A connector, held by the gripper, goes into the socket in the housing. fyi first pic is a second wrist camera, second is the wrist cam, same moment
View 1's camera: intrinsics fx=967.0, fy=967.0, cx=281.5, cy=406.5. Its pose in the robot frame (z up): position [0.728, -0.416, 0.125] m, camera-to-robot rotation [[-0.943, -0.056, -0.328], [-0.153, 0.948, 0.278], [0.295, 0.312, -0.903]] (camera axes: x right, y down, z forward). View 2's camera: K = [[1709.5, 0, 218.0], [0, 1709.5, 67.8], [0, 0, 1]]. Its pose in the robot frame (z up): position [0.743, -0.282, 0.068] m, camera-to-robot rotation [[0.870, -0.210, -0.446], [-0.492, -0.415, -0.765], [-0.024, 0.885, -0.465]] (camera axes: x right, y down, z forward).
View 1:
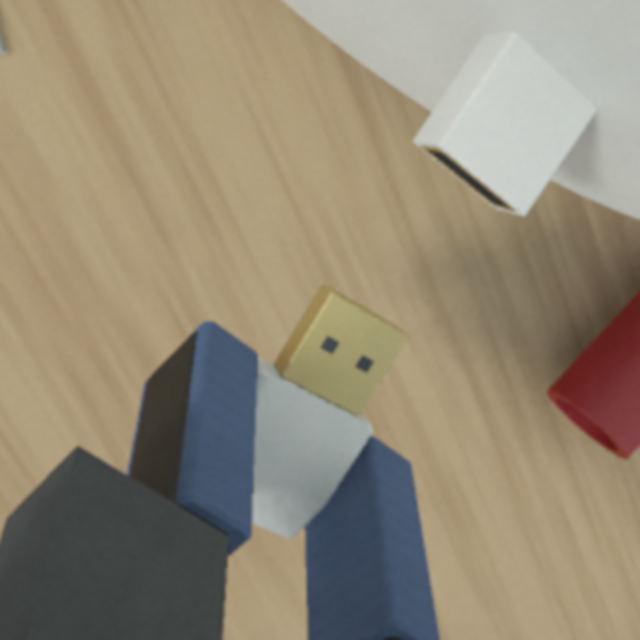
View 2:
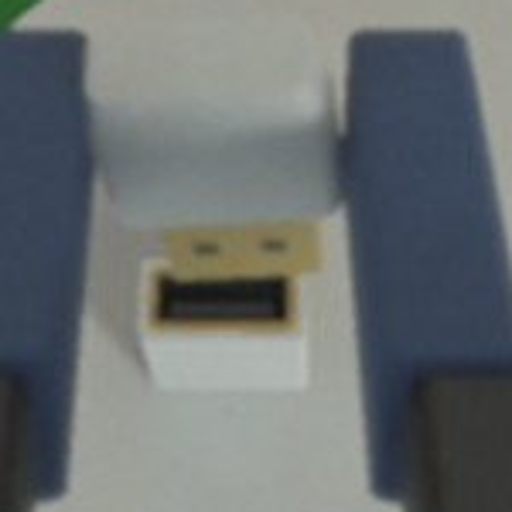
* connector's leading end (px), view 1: (366, 309)
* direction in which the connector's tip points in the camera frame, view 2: [0.13, 0.52, 0.84]
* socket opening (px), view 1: (468, 178)
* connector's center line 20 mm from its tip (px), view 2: (216, 132)
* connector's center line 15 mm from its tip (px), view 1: (302, 411)
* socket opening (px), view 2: (221, 298)
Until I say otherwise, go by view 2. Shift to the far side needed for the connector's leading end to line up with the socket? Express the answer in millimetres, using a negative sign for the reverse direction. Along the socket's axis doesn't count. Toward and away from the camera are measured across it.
+4
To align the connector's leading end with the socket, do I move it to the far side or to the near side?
far side
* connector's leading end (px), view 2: (248, 252)
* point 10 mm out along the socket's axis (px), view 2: (215, 259)
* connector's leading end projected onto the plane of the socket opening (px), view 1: (463, 165)
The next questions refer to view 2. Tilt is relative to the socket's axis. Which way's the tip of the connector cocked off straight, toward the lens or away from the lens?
Toward
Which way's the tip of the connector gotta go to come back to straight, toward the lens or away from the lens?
Away
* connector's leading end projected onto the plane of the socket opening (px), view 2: (257, 335)
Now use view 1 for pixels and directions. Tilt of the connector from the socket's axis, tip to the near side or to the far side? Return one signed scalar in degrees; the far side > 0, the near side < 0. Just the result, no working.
-5
